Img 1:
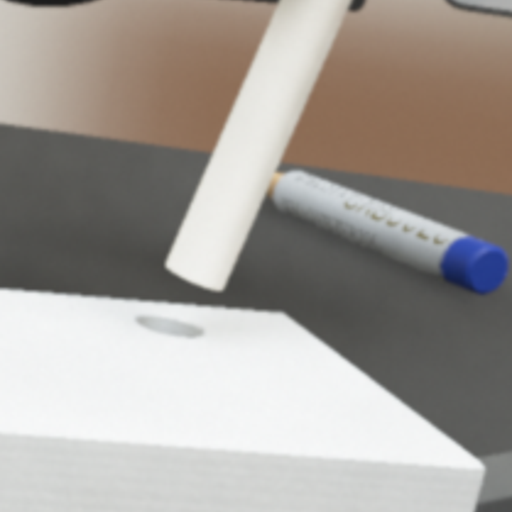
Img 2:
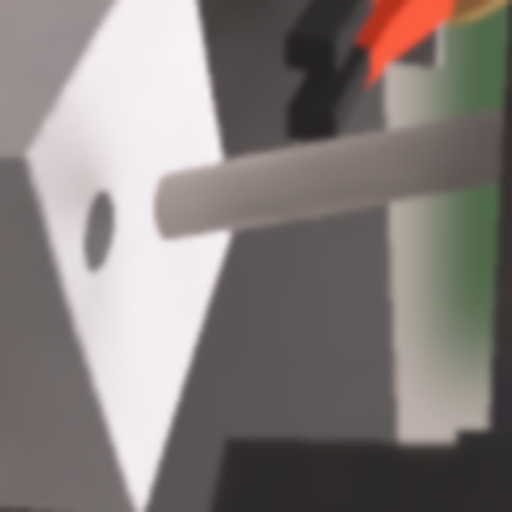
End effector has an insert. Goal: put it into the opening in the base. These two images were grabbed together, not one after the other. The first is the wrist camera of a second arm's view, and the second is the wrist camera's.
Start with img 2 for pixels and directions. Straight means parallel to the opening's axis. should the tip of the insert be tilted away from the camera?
no

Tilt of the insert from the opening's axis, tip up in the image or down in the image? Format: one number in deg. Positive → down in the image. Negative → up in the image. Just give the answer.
10

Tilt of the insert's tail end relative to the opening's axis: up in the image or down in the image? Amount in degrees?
up, 10 degrees

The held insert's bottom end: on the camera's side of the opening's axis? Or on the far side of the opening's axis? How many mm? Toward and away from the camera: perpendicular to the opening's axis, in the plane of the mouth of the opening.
far side, 3.7 mm

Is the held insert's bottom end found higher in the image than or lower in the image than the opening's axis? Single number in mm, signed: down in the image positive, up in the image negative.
-3.5

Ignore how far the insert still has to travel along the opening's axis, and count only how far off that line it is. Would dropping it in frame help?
Yes
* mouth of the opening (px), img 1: [169, 325]
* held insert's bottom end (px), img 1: [194, 276]
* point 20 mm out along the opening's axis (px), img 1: [196, 182]
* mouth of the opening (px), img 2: [100, 230]
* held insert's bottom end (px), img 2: [168, 206]
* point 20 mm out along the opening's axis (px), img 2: [246, 235]
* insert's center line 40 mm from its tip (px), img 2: [458, 153]
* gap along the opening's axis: 8.2 mm
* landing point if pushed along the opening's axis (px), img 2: [110, 204]
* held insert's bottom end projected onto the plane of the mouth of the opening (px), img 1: [182, 335]

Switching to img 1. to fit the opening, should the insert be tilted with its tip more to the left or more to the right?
right

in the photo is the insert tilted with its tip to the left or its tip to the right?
left
